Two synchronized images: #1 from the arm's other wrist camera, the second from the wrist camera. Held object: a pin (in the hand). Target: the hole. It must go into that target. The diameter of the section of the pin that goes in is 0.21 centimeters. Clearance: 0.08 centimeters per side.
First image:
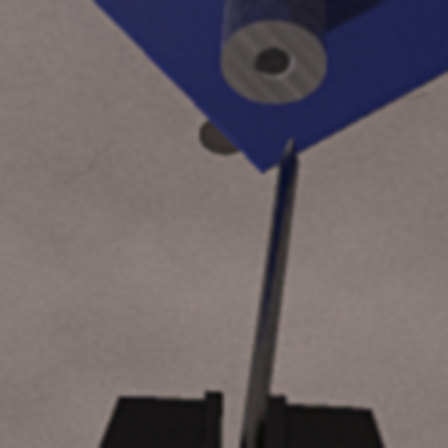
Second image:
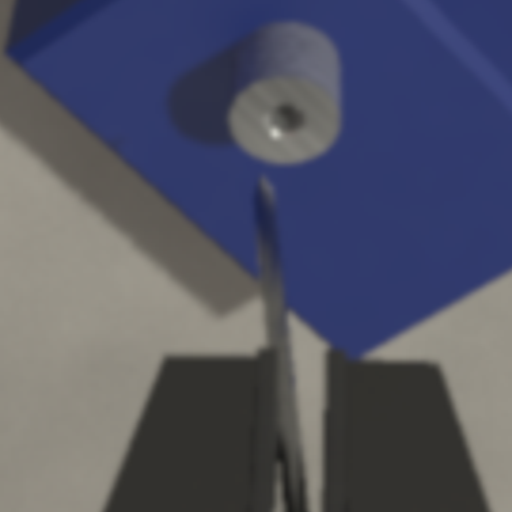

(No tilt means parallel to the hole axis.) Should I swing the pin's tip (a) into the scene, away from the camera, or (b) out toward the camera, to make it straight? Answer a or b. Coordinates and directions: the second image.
b
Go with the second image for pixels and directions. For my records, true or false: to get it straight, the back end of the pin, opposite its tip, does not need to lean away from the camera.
False
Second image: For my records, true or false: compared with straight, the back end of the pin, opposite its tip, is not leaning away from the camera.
True
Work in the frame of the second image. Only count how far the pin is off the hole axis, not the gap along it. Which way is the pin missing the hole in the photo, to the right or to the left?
It's missing it to the left.
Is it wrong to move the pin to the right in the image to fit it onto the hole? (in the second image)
No
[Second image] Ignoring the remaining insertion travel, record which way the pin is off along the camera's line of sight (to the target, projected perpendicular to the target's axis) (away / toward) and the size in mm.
Toward, 1.5 mm
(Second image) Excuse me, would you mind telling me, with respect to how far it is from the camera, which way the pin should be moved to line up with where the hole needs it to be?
Farther from the camera
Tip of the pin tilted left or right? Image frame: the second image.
Left
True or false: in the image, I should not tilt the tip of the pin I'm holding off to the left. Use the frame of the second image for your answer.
True
